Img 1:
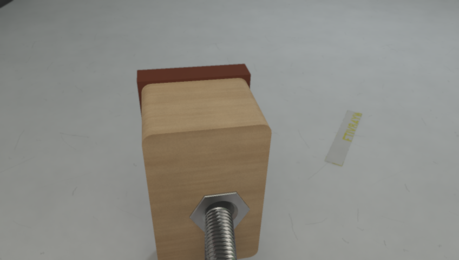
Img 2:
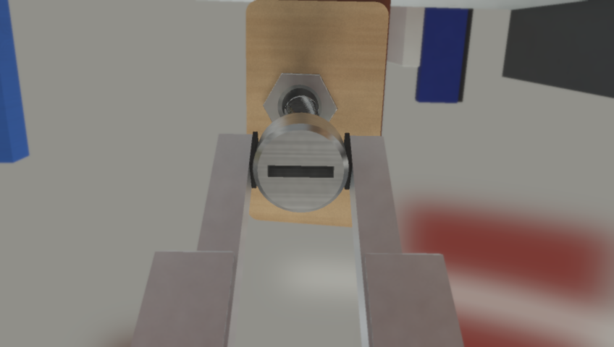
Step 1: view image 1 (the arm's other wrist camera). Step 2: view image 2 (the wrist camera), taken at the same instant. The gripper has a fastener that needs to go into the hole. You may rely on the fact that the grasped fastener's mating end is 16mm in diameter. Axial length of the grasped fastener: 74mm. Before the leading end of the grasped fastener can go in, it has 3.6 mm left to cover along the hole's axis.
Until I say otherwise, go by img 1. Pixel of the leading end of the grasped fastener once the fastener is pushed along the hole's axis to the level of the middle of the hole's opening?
(217, 212)
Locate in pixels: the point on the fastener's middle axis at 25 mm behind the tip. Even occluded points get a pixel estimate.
(220, 252)
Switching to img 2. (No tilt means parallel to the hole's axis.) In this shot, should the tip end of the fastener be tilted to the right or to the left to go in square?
It should be tilted to the right.
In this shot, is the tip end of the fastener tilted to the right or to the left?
It's tilted to the left.
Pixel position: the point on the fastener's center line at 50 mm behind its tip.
(301, 147)
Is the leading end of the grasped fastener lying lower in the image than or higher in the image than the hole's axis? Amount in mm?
lower, 1.7 mm
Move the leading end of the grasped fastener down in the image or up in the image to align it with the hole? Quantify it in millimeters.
up, 1.7 mm
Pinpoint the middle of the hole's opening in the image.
(299, 107)
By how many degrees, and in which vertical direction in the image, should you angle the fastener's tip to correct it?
6° down
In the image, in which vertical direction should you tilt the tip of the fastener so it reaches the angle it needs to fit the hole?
Down
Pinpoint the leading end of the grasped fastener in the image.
(301, 112)
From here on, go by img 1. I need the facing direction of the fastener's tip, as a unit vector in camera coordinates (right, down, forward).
[-0.06, -0.48, 0.87]
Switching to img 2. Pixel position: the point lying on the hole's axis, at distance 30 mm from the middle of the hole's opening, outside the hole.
(288, 117)
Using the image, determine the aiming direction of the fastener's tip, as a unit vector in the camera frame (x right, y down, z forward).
[-0.01, -0.37, 0.93]
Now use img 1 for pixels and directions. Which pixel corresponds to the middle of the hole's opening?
(220, 214)
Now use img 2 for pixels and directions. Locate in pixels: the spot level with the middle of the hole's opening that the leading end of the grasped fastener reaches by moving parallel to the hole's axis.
(302, 110)
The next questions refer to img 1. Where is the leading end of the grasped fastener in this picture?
(218, 217)
